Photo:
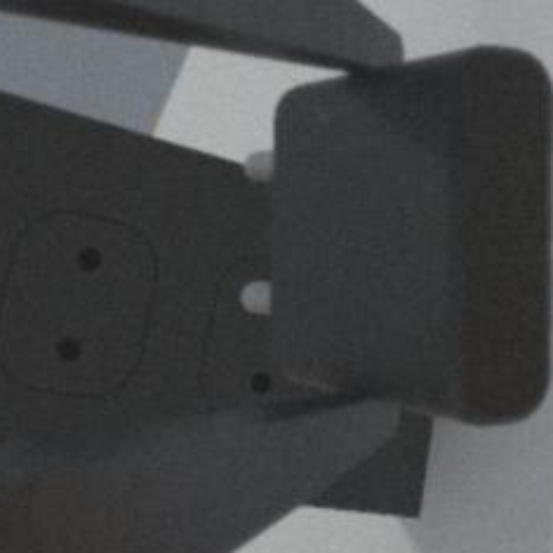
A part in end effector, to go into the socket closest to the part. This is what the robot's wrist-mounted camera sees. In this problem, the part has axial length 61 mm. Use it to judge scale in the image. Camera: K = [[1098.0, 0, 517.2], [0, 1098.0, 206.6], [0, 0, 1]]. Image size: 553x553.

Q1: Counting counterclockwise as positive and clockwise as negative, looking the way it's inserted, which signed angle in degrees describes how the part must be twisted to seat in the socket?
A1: -13°

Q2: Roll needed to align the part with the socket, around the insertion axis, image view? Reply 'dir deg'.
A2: cw 13

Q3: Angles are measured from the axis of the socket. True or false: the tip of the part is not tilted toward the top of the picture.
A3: False

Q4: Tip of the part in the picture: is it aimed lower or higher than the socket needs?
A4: higher

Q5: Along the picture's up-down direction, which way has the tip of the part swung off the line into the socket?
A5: Upward

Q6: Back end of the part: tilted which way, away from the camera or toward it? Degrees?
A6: Toward the camera, 3°

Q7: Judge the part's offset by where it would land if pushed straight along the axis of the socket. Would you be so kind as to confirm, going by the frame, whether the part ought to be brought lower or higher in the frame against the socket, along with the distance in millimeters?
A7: Lower, 6.1 mm

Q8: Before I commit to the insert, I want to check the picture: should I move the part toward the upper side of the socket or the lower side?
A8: Move it toward the lower side in the picture.

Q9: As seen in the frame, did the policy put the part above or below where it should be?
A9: Above

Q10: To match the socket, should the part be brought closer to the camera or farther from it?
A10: Farther

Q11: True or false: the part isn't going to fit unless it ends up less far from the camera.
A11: False

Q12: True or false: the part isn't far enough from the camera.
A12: True
